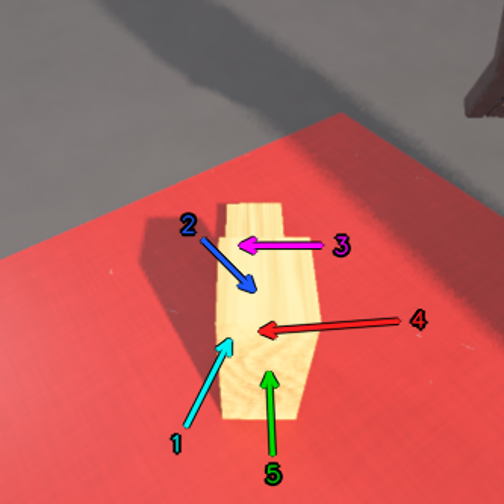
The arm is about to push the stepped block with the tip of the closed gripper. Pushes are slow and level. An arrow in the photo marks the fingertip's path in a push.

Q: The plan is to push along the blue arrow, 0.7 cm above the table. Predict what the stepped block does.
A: It slides, and turns clockwise by about 25° (seen from above).
